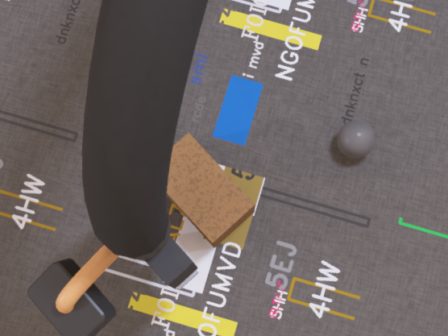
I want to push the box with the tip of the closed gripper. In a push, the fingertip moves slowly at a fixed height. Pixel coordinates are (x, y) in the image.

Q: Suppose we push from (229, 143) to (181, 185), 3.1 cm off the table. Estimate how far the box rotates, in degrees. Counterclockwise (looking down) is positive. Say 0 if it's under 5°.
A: 32
